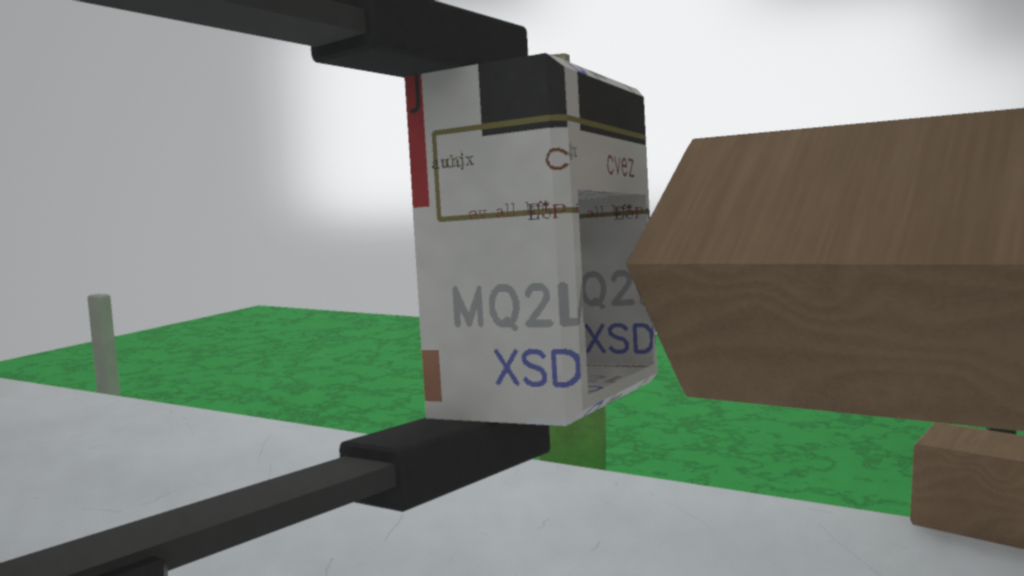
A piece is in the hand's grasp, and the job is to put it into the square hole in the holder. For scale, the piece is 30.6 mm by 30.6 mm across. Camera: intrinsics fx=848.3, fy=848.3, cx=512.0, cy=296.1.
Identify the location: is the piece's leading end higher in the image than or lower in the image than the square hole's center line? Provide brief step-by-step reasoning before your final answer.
Tip at (683, 267), square hole at (619, 285)
Gap along the axis ≈ 8.8 mm
Pushed straight in, it lands at (633, 269)
Its miss has a component of 15.6 px up in the image
Scale that way ≈ 5.89 px/mm
Offset = 15.6 / 5.89 = 2.6 mm
Answer: Higher

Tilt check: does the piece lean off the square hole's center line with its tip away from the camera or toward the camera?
Away

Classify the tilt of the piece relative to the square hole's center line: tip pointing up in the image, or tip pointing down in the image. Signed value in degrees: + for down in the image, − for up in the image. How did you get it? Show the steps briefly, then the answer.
Tip at (683, 267)
30 mm back along its center line: (871, 268)
If it were straight, that would be at (876, 260)
The difference has a component of 8.3 px down in the image
At about 6.69 px/mm, that's 8.3 / 6.69 = 1.2 mm
Its tail end leans asin(1.2 / 30) = 2° that way, so its tip points up in the image
Answer: -2

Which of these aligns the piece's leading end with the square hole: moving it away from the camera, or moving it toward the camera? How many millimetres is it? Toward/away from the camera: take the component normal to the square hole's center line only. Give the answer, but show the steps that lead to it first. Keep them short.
Tip at (683, 267), square hole at (619, 285)
Gap along the axis ≈ 8.8 mm
Pushed straight in, it lands at (633, 269)
Its miss has a component of 14.5 px away from the camera
Scale that way ≈ 2.07 px/mm
Offset = 14.5 / 2.07 = 7.0 mm
Answer: Toward, 7.0 mm
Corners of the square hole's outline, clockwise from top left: (577, 189), (645, 194), (653, 364), (588, 395)
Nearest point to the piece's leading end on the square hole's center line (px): (671, 284)
